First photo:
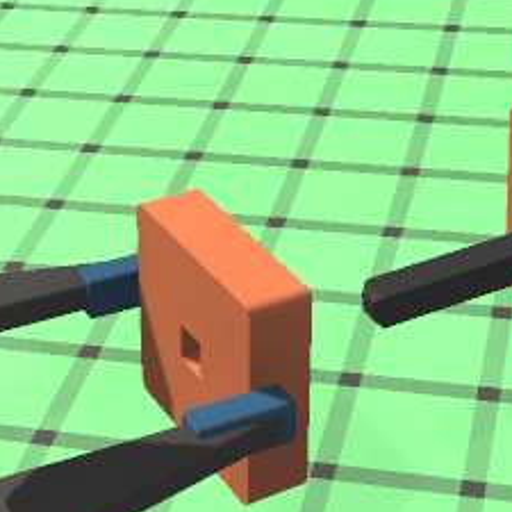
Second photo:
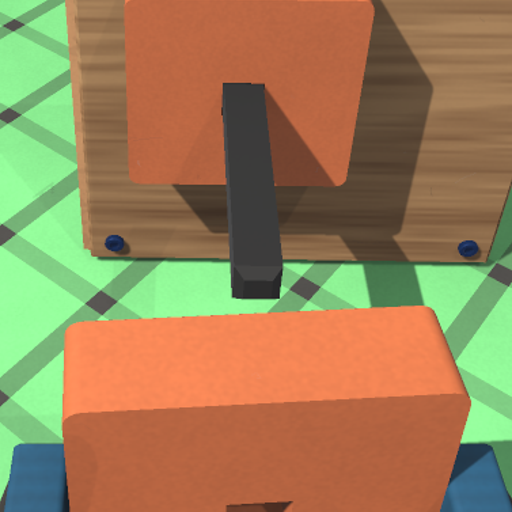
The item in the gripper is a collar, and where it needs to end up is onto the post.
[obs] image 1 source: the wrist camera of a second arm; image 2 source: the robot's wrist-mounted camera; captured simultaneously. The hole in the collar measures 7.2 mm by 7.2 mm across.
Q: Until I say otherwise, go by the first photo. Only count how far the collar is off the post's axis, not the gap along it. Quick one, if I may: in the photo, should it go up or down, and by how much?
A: Down, 2.1 mm
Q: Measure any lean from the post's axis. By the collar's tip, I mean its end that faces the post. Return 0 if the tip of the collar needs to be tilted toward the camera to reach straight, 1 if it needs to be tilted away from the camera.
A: 0
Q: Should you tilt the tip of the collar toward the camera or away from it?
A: toward
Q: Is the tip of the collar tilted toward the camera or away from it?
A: away
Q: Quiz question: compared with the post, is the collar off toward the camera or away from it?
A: Away from it
